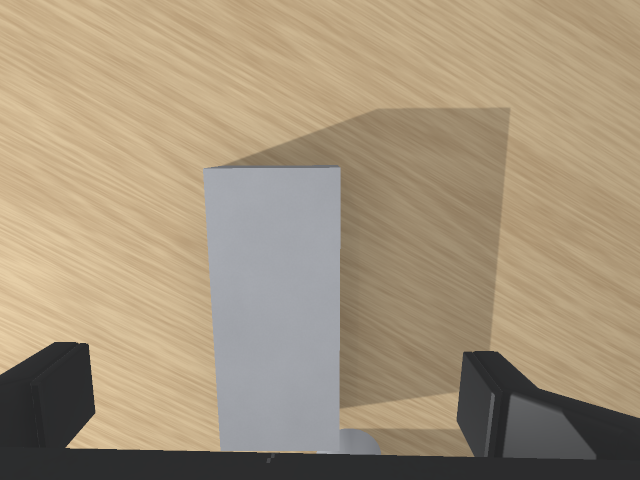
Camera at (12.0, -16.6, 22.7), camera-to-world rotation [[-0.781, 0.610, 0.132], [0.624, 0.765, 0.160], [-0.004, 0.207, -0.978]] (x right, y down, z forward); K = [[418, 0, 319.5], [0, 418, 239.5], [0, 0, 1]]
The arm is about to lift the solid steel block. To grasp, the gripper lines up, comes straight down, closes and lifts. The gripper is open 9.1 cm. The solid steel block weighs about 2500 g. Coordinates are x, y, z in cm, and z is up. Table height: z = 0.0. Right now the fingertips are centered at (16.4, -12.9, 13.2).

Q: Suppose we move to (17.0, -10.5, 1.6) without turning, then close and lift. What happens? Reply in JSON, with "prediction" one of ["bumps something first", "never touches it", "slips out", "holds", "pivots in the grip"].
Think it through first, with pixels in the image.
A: Open fingertips: (234, 301) and (405, 304)
Their height above the table: 1.6 cm
Way in: a finger hits the solid steel block at (222, 332).
Answer: {"prediction": "bumps something first"}

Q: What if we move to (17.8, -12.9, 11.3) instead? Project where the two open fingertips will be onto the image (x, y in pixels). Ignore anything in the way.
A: (94, 370) and (398, 376)

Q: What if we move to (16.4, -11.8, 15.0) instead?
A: (86, 459) and (515, 468)
